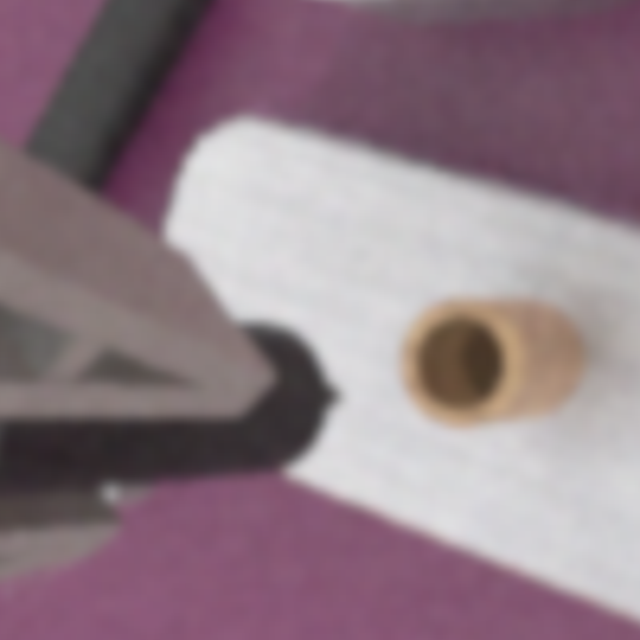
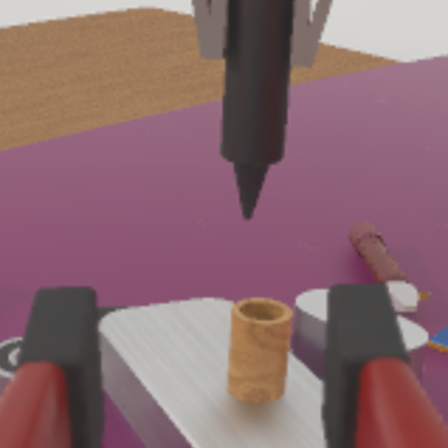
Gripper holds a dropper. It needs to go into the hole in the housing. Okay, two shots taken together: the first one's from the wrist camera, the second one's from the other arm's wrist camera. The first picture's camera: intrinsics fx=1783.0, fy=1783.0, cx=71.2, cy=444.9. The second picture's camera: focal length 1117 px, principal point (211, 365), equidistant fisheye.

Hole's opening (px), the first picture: (459, 363)
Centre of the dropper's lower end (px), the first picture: (336, 396)
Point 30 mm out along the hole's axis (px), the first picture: (348, 370)
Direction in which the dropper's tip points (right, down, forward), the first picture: [0.58, -0.03, 0.81]
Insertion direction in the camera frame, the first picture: [0.56, -0.06, 0.83]
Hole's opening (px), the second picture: (262, 310)
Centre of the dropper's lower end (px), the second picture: (247, 219)
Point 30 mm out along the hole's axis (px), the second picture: (271, 196)
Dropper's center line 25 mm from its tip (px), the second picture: (254, 117)
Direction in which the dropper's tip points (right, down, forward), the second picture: [-0.06, 0.90, 0.43]
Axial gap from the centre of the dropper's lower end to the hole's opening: 23.4 mm
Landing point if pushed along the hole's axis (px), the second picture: (241, 307)
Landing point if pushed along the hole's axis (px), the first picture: (422, 388)

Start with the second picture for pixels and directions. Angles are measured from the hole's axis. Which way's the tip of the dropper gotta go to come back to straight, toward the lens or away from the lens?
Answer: Away

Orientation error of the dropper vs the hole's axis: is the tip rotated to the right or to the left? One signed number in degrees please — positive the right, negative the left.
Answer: 0

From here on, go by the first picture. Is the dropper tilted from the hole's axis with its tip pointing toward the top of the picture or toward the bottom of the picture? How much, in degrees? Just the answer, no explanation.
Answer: 2 degrees down

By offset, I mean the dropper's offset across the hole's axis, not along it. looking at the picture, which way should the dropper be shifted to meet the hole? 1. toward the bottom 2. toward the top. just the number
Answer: 2
